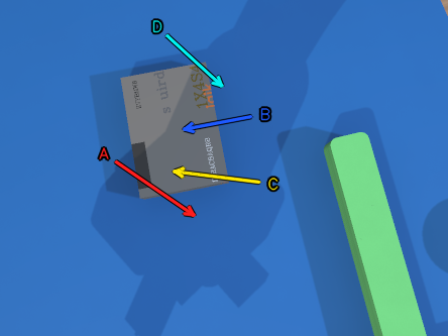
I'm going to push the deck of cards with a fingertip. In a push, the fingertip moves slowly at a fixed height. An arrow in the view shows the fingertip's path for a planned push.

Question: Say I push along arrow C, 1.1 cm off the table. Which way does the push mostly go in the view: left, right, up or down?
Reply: left

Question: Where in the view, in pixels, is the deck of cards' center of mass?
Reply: (175, 130)

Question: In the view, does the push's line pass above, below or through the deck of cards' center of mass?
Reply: Below it

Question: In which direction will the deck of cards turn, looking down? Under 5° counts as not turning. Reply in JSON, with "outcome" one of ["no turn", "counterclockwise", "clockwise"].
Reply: {"outcome": "clockwise"}
